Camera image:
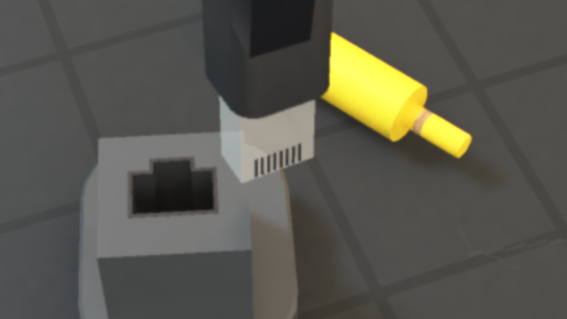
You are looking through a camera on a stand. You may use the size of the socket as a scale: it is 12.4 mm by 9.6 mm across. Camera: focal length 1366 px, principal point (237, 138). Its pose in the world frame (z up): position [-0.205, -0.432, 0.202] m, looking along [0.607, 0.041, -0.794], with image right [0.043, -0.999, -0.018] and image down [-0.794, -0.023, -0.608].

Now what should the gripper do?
Tilt the held Ethernet connector's tail end 8 degrees toward the viewer, pivoting on its tip. Twist it 24 degrees clockwise, as seen from its tail end. Shift the held Ethernet connector 14 mm to the left and 1 mm away from the viewer. Then guide it straight in.

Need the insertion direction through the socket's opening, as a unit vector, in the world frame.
[0.00, 0.00, -1.00]

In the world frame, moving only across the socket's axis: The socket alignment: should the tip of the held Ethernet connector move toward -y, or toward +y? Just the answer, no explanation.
+y

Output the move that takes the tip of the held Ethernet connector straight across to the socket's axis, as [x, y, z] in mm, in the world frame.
[-0.1, 14.3, 0.0]
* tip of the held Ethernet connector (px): (267, 157)
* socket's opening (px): (172, 192)
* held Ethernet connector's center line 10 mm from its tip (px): (267, 106)
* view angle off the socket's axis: 35 degrees
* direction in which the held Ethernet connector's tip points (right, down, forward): [0.02, 0.72, 0.70]
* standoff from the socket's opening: 9 mm
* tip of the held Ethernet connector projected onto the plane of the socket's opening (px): (267, 194)
